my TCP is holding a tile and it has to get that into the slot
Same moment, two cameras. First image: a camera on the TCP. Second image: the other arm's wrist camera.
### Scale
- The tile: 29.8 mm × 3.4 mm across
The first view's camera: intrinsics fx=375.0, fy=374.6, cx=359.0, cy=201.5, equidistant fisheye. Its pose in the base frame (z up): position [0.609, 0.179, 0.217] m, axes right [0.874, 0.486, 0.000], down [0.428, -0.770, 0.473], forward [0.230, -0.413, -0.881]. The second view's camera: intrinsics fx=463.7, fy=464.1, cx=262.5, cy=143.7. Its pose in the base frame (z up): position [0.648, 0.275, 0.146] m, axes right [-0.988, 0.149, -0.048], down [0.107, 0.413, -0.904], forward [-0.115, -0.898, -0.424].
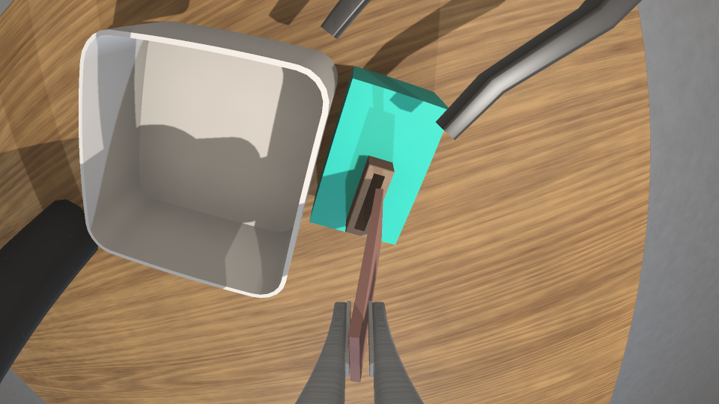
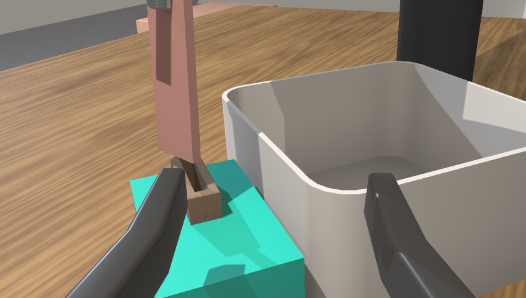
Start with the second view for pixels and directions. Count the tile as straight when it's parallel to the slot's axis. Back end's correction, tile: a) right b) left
b

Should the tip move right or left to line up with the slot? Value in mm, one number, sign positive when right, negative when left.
4.7

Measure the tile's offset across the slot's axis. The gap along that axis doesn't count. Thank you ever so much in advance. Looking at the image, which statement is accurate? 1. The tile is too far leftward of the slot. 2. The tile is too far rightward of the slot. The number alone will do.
1

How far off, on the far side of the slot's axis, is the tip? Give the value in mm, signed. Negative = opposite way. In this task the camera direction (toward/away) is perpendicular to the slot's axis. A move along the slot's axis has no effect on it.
-0.7

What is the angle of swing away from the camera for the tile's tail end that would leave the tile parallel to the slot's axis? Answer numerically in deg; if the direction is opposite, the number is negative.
-10.4

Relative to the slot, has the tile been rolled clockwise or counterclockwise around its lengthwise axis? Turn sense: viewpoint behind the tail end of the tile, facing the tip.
Counterclockwise

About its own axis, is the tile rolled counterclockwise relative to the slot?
Yes
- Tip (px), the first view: (379, 215)
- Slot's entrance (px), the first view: (368, 203)
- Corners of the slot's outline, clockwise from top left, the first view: (373, 173), (385, 176), (364, 231), (353, 228)
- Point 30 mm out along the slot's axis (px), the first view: (370, 237)
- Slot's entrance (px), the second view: (192, 172)
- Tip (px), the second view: (178, 155)
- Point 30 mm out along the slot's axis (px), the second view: (183, 102)
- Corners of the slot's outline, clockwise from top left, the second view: (178, 157), (191, 154), (208, 189), (194, 192)
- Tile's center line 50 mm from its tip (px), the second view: (169, 24)
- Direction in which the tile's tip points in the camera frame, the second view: [0.02, 0.97, 0.25]
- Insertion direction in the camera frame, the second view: [0.05, 0.90, 0.42]
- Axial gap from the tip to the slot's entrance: 8.7 mm
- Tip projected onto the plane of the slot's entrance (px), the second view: (181, 174)
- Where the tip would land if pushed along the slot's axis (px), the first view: (378, 206)

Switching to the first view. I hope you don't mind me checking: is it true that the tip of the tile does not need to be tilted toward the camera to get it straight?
Yes

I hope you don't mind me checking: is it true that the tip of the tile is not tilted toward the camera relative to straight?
No
